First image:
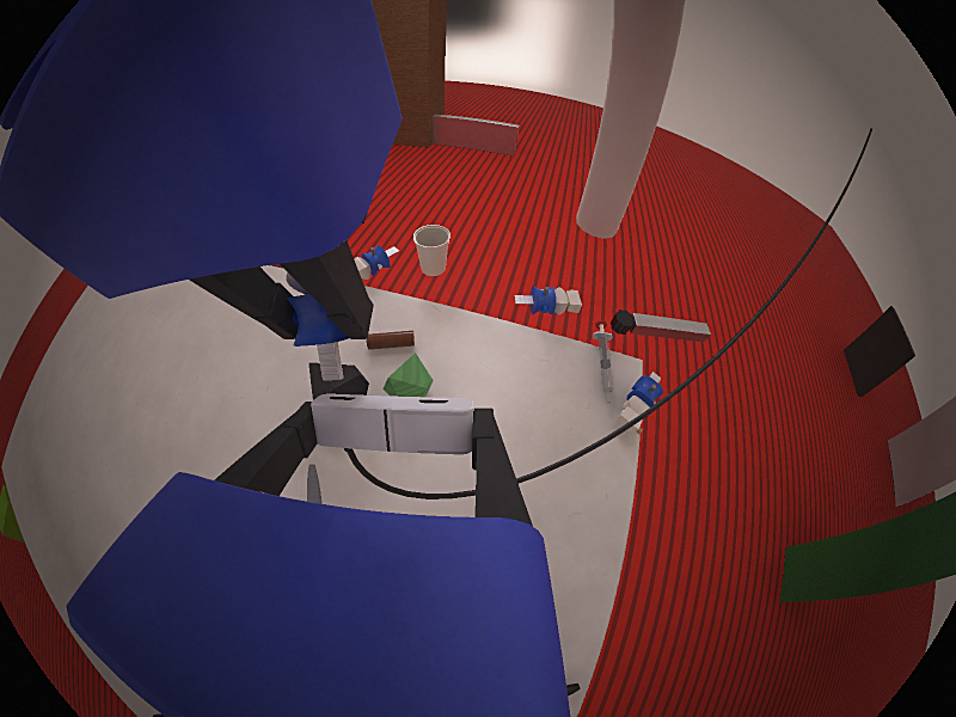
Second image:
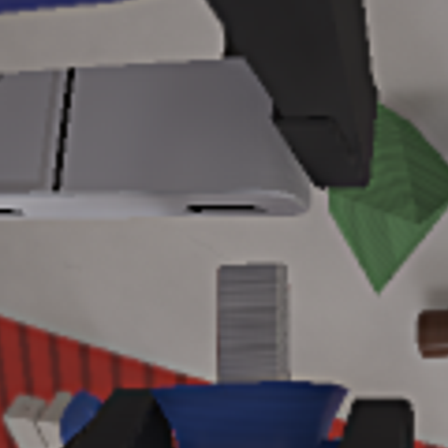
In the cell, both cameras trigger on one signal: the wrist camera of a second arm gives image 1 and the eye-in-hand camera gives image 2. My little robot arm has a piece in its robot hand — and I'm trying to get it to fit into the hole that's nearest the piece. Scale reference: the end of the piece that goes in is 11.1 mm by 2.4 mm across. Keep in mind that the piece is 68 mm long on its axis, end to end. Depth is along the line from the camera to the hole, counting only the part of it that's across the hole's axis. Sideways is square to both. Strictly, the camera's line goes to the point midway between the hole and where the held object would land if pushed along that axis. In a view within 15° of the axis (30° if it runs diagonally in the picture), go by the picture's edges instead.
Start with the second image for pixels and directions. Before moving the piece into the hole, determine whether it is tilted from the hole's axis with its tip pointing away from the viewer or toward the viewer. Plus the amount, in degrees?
3° away
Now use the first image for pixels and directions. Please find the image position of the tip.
(332, 379)
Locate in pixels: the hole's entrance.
(341, 398)
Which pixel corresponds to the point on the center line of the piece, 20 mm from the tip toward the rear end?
(325, 335)
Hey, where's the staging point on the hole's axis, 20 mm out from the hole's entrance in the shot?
(337, 354)
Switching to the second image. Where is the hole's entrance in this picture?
(223, 208)
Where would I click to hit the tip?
(249, 265)
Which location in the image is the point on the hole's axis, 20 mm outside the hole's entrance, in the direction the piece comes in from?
(214, 344)
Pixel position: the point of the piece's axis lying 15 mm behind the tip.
(251, 367)
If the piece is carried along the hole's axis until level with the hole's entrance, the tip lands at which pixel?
(253, 210)
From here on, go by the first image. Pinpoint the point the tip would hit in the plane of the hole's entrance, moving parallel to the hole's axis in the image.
(334, 397)
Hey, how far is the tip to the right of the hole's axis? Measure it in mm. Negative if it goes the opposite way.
-3.4
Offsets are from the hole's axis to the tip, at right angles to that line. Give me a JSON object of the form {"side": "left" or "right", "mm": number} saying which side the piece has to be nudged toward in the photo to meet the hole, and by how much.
{"side": "right", "mm": 3.4}
